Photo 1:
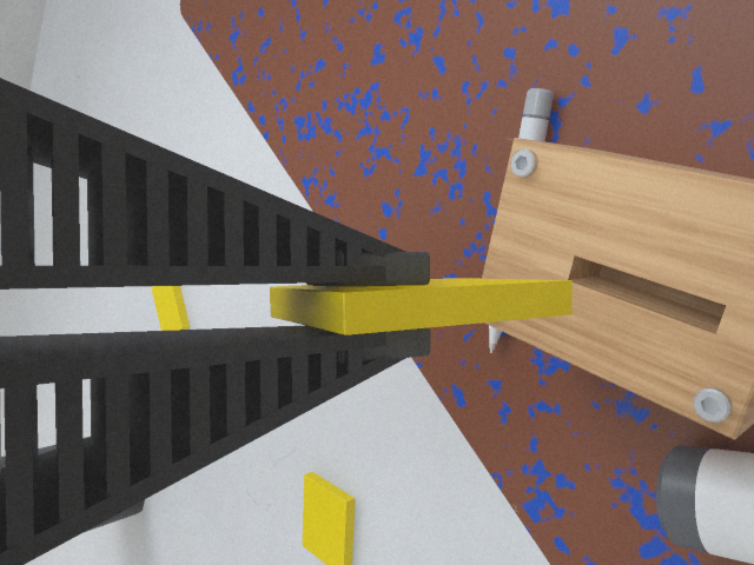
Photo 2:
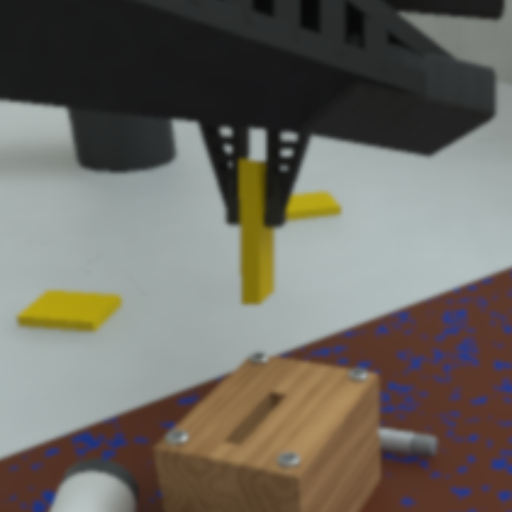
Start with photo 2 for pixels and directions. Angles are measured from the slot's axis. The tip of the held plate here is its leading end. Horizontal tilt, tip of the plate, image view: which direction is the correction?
Right

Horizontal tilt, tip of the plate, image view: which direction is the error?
Left

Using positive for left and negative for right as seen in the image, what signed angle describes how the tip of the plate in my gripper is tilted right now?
5°

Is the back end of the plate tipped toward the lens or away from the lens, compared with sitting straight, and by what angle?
Away from the lens, 16°

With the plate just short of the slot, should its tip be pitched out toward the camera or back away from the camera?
Back away from the camera

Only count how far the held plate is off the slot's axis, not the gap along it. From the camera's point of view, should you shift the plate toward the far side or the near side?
The near side

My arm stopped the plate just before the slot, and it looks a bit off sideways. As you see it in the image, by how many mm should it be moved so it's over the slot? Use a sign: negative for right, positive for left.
+5 mm

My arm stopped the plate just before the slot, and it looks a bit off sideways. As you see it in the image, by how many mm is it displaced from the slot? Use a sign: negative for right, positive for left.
-5 mm

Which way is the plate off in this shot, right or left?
It's off to the right.
